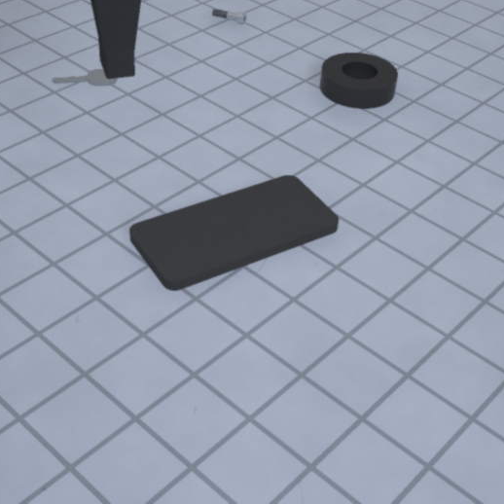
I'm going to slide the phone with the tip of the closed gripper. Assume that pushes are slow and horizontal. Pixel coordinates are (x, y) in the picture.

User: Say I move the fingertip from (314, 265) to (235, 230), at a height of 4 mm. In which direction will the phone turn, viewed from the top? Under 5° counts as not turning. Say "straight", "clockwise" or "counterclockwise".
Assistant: straight
